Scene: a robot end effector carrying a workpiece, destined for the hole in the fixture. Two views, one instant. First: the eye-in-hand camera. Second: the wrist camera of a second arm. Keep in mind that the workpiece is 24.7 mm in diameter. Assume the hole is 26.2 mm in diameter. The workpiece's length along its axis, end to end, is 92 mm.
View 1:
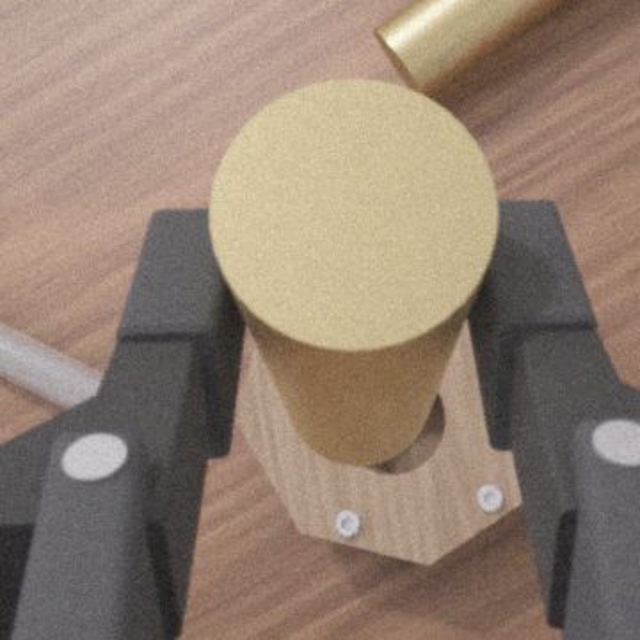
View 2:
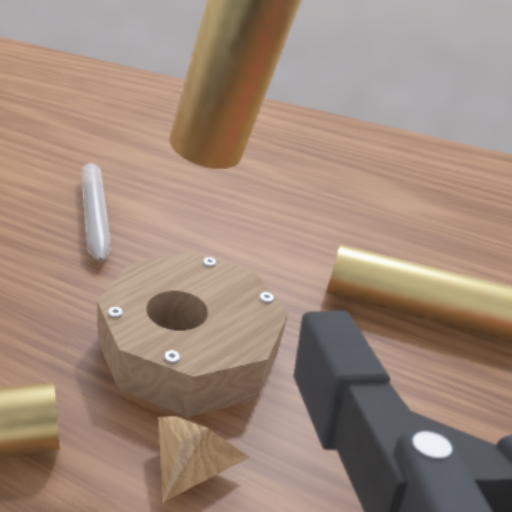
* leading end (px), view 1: (358, 392)
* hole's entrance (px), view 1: (390, 418)
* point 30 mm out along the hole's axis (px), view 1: (368, 410)
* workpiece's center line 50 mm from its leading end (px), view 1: (356, 323)
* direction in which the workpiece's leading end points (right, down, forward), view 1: [0.01, 0.33, 0.94]
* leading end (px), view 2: (205, 147)
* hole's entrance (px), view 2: (177, 309)
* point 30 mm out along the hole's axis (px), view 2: (182, 250)
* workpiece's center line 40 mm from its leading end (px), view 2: (246, 20)
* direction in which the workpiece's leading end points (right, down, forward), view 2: [-0.20, 0.66, 0.72]
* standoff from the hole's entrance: 74.5 mm
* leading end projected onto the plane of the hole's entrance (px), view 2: (186, 318)
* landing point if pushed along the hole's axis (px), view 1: (417, 417)
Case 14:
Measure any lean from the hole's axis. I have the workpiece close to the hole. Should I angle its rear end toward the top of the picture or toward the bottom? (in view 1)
Bottom
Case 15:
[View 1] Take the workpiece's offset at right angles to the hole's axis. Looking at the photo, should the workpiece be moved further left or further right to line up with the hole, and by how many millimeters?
Further left, 6.4 mm
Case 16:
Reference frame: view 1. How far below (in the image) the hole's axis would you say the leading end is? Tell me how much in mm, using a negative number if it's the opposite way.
-0.2
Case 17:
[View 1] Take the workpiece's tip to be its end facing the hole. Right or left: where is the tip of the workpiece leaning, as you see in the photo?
left
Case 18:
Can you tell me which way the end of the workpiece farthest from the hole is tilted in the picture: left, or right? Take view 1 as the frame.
Right
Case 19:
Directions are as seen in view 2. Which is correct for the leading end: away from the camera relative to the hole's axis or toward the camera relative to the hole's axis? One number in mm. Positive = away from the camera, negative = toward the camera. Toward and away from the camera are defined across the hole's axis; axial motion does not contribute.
-4.9
